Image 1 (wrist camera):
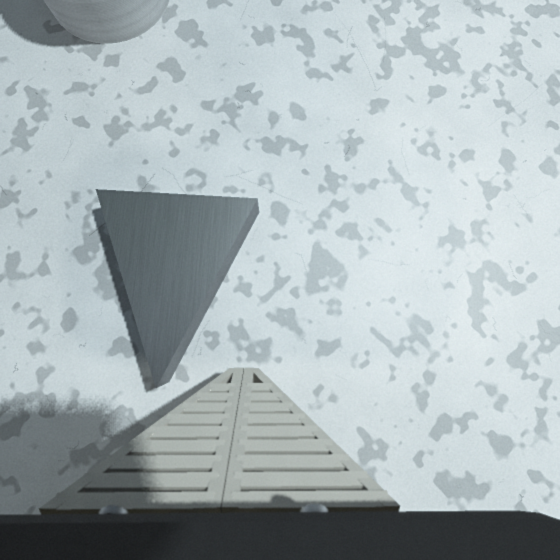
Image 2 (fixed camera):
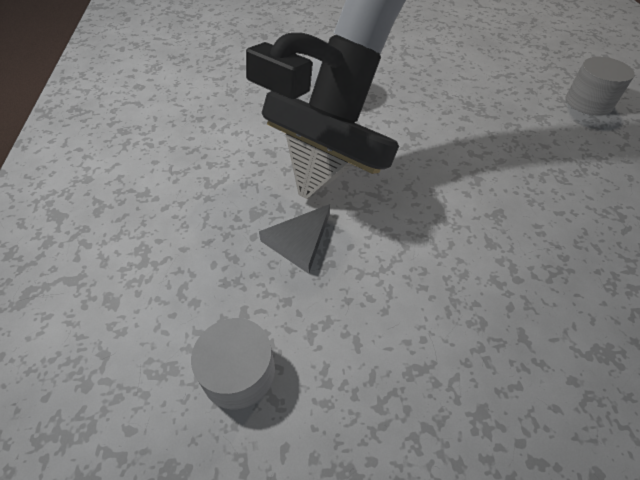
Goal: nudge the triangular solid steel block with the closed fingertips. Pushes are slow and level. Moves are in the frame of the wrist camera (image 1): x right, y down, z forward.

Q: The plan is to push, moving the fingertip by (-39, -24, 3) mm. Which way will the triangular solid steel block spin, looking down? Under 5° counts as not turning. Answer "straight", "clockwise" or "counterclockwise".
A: clockwise

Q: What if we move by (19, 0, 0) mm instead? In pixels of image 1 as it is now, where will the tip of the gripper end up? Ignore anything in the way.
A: (300, 374)
